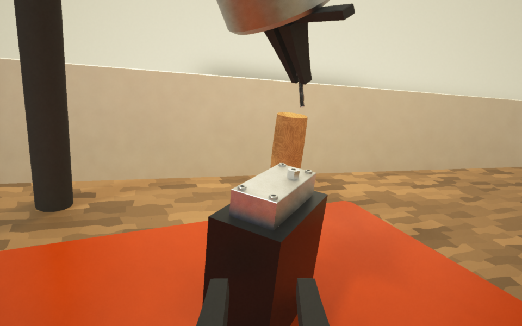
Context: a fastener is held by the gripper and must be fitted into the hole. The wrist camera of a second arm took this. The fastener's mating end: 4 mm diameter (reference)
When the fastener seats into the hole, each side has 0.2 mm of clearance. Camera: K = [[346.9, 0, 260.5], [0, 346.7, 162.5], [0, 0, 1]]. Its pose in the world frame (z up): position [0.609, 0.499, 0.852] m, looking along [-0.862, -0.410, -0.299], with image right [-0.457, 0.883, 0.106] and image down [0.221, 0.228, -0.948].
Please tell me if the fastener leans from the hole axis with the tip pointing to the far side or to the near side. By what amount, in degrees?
Can't tell exactly from this view: somewhere between 18° to the near side and 17° to the far side. I'd look again from closer, or from another side.
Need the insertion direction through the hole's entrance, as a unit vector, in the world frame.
[0.00, 0.00, -1.00]
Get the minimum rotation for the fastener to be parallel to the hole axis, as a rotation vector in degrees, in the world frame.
[-15, 7, 0]
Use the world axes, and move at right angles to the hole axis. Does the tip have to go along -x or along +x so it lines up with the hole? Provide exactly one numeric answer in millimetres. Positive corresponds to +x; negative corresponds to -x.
5.0
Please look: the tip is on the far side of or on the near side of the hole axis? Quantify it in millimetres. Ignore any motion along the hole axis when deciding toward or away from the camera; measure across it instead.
Hard to tell from this view: probably between 2.0 mm to the near side and 10.0 mm to the far side. I'd look again from closer, or from another side.
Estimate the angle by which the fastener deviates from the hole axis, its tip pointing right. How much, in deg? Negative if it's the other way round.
12
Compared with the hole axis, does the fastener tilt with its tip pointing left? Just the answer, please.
No
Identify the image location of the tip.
(302, 107)
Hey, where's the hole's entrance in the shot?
(293, 169)
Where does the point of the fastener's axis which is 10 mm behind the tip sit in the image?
(301, 94)
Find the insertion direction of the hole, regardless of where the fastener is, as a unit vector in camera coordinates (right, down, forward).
[-0.11, 0.95, 0.30]
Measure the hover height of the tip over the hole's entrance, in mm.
50.1
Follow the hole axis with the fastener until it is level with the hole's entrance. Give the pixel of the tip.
(293, 167)
